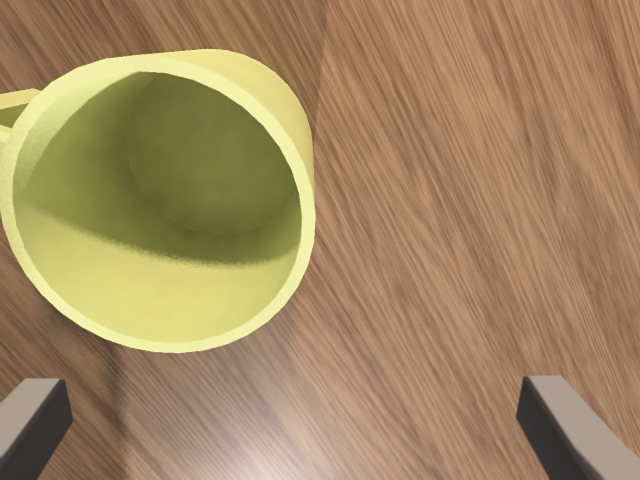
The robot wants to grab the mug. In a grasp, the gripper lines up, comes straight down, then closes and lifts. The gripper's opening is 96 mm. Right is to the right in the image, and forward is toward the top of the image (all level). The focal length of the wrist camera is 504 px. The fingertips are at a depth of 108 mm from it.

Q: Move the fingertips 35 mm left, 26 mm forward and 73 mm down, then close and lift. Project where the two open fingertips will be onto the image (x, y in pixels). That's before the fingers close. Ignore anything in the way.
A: (45, 187) and (339, 188)

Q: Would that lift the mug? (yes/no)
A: yes
